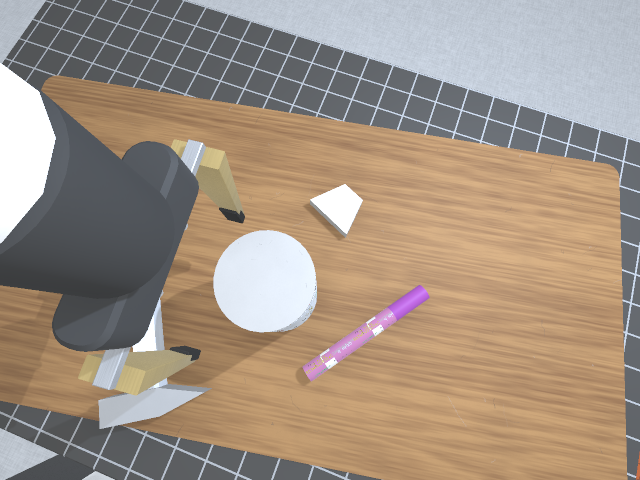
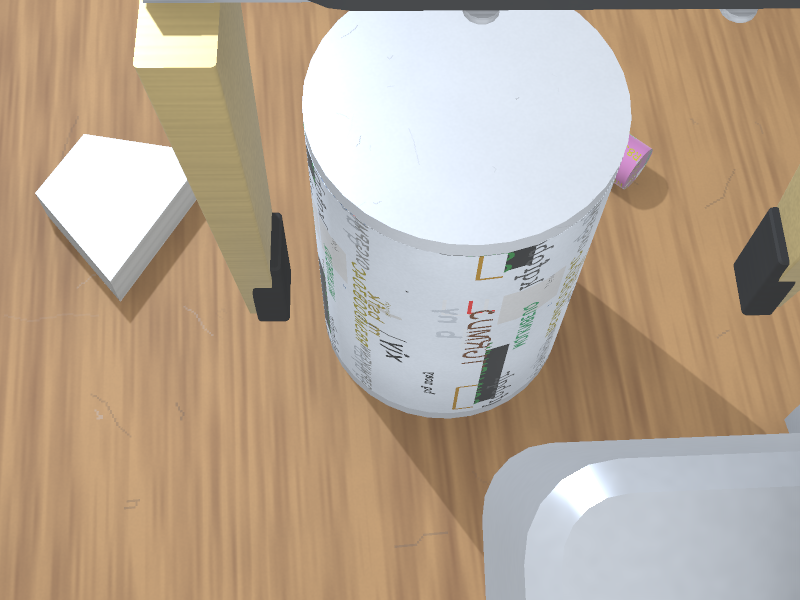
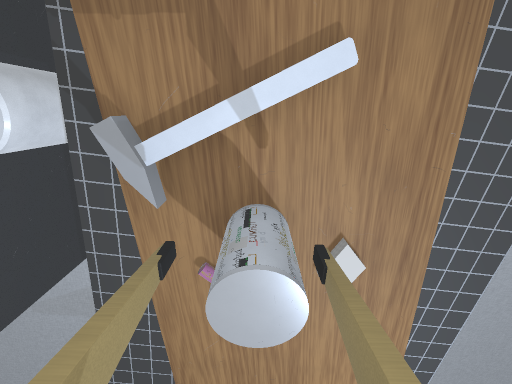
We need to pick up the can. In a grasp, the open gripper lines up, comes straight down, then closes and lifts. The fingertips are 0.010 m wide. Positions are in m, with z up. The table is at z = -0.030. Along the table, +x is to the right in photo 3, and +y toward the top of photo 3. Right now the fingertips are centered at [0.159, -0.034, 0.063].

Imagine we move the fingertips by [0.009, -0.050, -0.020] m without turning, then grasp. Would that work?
Yes.

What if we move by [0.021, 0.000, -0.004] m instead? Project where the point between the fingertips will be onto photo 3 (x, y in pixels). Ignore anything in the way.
[273, 247]

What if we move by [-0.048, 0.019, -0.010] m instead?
[180, 220]

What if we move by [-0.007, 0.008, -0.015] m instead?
[236, 229]

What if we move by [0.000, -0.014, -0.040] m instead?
[247, 237]
